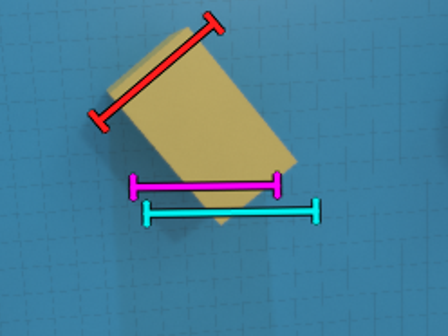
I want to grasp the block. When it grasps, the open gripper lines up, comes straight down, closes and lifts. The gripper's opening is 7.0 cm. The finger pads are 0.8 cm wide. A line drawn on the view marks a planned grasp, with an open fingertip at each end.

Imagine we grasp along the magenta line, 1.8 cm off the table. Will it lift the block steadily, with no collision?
No.
